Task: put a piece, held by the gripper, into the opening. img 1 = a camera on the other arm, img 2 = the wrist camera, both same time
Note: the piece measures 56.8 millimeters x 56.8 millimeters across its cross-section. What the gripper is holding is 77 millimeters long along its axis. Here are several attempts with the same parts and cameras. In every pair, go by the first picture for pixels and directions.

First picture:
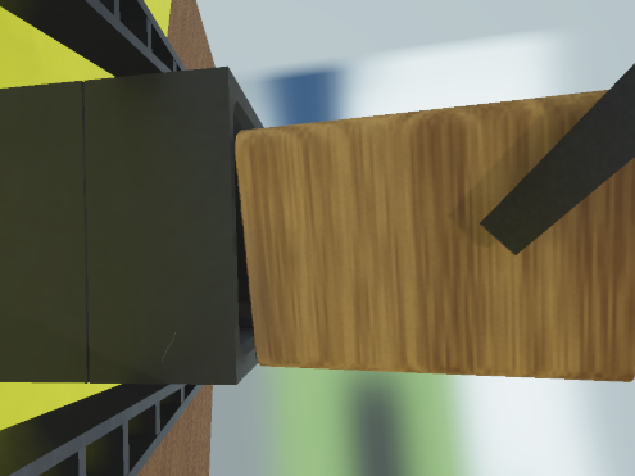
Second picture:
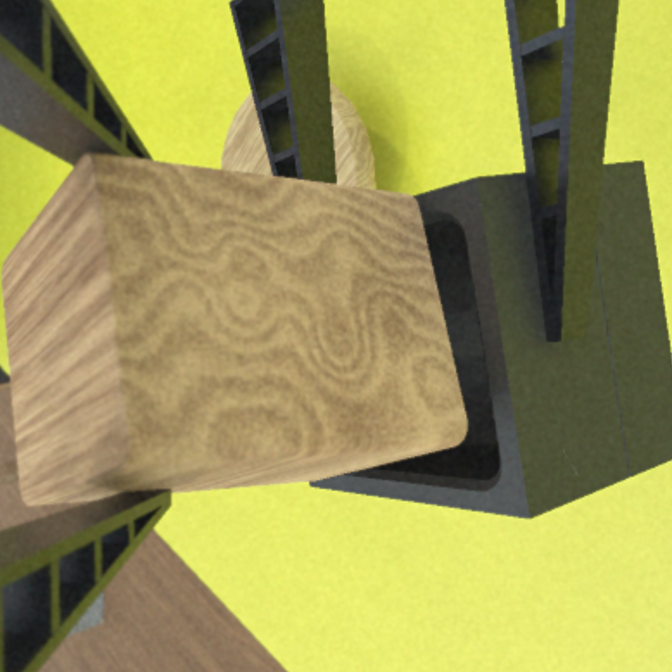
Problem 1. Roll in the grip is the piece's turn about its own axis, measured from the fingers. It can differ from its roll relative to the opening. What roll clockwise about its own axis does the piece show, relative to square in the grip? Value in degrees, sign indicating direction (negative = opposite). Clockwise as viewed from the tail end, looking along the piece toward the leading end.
-14

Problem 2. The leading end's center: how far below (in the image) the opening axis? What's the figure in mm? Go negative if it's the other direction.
0.3

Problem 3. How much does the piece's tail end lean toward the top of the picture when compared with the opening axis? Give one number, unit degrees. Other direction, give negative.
0

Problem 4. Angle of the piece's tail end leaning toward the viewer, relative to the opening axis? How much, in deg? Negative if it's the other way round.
10

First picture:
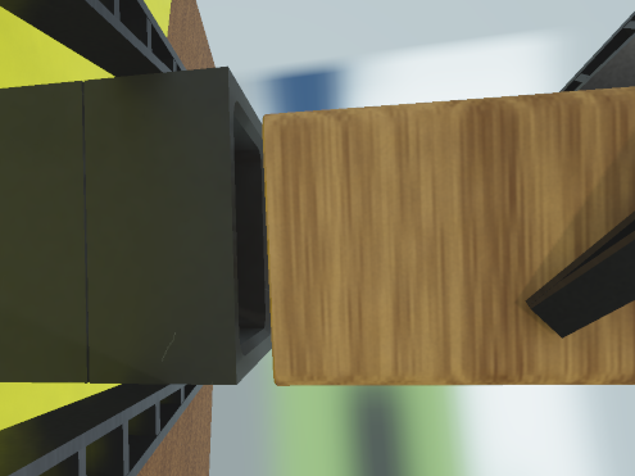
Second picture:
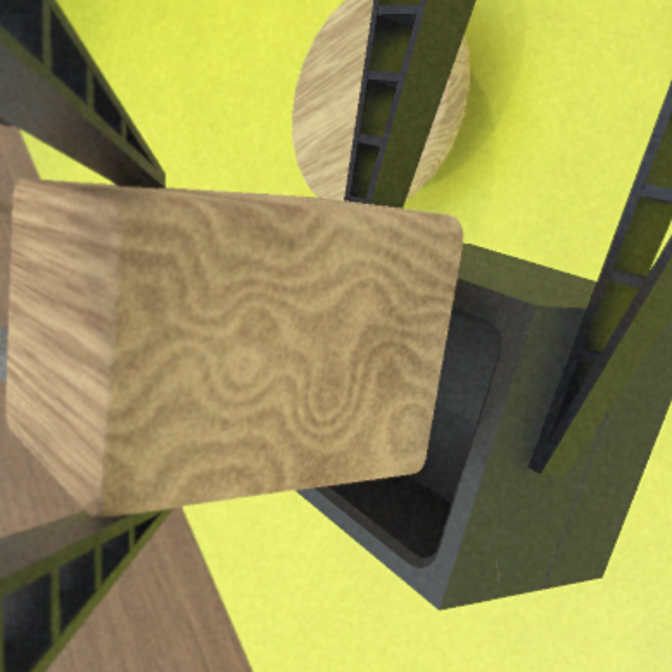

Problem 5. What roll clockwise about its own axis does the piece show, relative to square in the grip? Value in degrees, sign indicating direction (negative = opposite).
17

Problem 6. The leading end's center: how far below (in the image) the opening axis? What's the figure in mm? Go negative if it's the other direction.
3.3

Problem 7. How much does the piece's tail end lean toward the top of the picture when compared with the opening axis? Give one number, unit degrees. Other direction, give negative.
0

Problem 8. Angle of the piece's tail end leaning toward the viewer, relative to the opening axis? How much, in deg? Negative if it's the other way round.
-2

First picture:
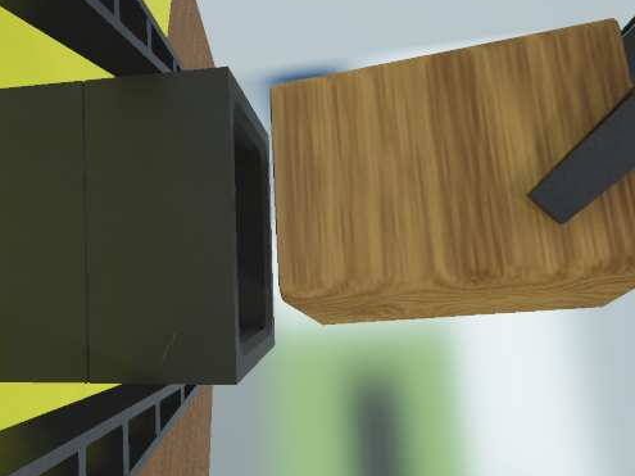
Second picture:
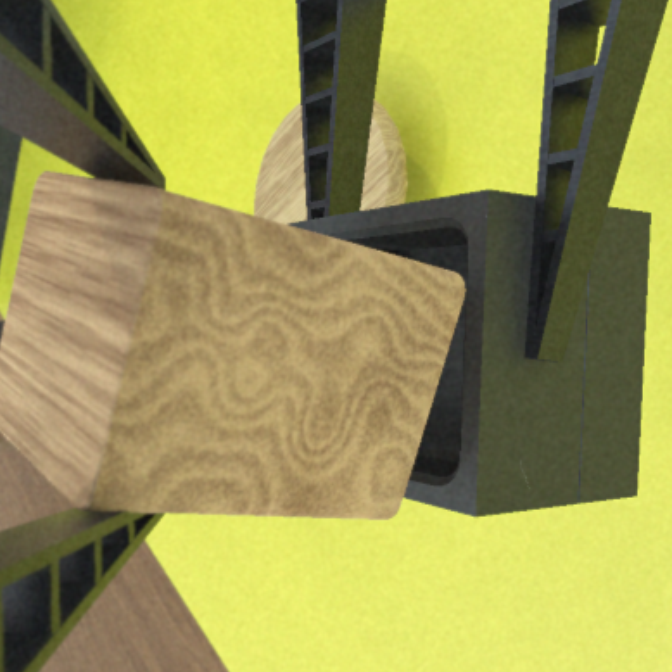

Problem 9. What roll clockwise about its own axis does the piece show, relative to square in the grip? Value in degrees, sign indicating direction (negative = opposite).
17

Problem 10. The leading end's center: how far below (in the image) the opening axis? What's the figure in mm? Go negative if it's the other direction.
-4.3

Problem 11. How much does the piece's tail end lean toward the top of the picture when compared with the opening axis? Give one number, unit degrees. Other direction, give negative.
4

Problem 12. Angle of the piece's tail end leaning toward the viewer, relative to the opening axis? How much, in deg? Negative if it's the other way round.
7

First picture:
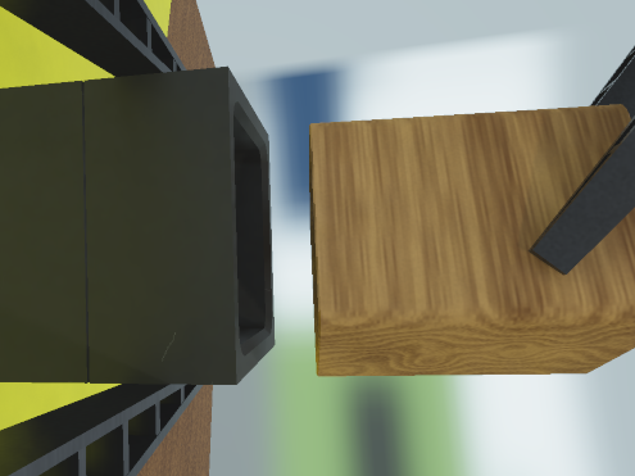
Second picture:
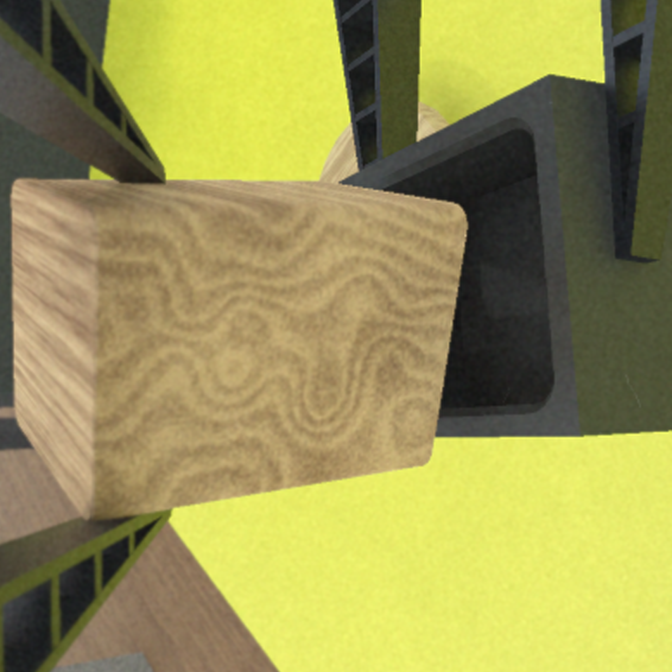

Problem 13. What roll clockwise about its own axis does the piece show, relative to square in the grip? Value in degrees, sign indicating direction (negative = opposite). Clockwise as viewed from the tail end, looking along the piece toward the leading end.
19

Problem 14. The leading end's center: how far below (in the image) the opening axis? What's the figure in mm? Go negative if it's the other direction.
7.7

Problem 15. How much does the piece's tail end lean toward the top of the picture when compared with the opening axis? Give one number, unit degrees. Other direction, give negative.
0

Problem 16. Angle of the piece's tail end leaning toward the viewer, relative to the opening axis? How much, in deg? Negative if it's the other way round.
-4
